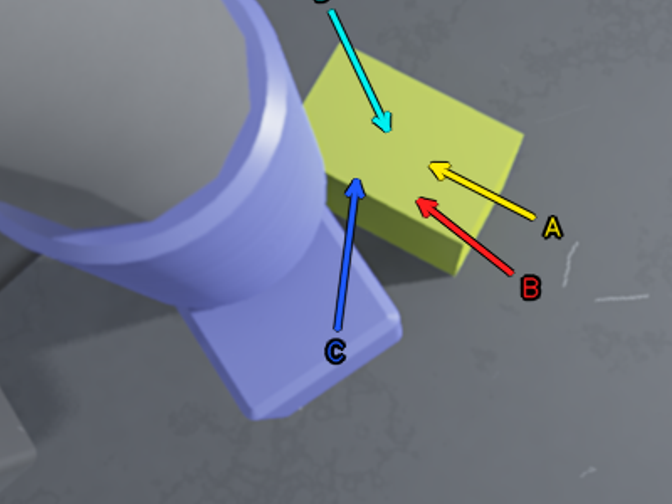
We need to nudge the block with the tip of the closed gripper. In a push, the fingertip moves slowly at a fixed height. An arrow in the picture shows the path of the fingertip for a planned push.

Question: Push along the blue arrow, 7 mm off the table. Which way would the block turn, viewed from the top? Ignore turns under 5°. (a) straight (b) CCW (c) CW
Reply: c
